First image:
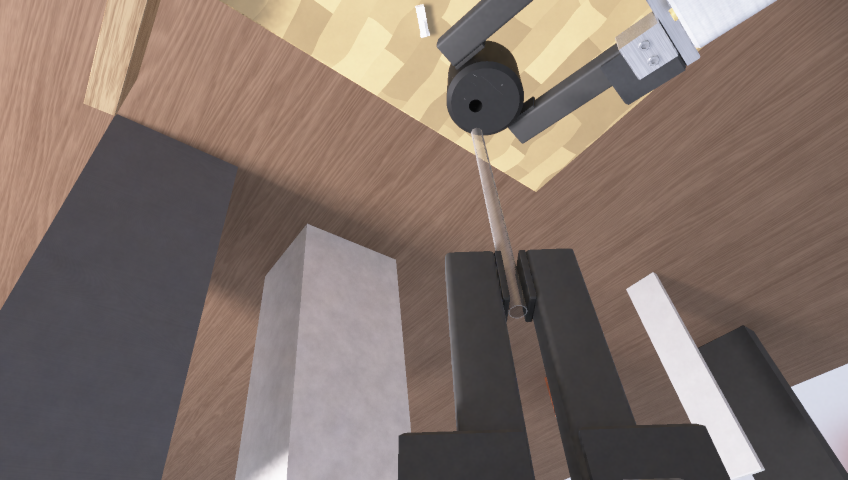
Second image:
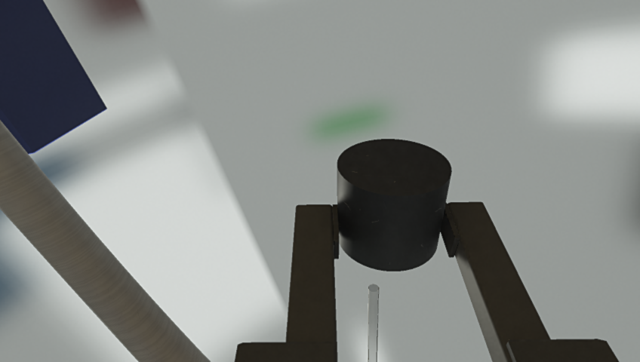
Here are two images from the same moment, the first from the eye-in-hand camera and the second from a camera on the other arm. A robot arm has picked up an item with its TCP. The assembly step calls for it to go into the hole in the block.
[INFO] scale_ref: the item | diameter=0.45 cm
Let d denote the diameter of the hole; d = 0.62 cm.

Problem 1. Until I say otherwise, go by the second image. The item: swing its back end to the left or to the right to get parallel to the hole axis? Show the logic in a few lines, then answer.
Leading end at (373, 287)
30 mm back along its center line: (372, 336)
If it were straight, that would be at (370, 332)
The difference has a component of 2.6 px to the right
At about 2.21 px/mm, that's 2.6 / 2.21 = 1.2 mm
Its back end leans asin(1.2 / 30) = 2° that way, so its leading end points to the left
Answer: Left
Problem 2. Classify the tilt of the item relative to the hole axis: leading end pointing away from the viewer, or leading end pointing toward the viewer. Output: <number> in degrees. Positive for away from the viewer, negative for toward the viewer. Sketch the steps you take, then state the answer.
Leading end at (373, 287)
30 mm back along its center line: (372, 336)
If it were straight, that would be at (370, 332)
The difference has a component of 4.0 px toward the viewer
At about 1.93 px/mm, that's 4.0 / 1.93 = 2.1 mm
Its back end leans asin(2.1 / 30) = 4° that way, so its leading end points away from the viewer
Answer: +4
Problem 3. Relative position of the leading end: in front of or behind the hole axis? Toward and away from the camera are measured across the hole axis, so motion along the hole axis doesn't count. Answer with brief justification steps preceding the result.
The second image: leading end at (373, 287), hole at (380, 231)
The first image: leading end at (476, 132), hole at (475, 105)
Let g be the gap along the axis, d the offset away from the second image's camera, and s the offset to the right in the second image
s ≈ -1.0 mm
In the second image it looks 23.5 mm out along the axis: 0.76 g - 0.65 d = 23.5
In the first image it looks 10.6 mm out along the axis: 0.4 g + 0.67 d + 0.63 s = 10.6
Solving: g = 30.0 mm, d = -1.1 mm
Answer: In front
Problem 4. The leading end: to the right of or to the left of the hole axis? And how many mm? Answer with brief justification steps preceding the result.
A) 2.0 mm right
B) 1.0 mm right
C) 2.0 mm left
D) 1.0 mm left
Leading end at (373, 287), hole at (380, 231)
Gap along the axis ≈ 30.1 mm
Pushed straight in, it lands at (377, 233)
Its miss has a component of 2.8 px to the left
Scale that way ≈ 2.72 px/mm
Offset = 2.8 / 2.72 = 1.0 mm
Answer: D
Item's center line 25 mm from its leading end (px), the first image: (483, 161)
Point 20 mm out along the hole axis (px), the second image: (377, 269)
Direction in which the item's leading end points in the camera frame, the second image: [-0.06, -0.88, -0.48]
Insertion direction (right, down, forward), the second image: [-0.03, -0.84, -0.54]
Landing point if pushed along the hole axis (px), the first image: (475, 102)
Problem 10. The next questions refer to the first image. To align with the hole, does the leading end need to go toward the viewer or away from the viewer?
Away
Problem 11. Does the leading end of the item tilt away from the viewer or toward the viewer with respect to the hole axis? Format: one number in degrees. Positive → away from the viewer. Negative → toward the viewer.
+1
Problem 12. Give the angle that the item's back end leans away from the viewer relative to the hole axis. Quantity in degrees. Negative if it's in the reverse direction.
-1
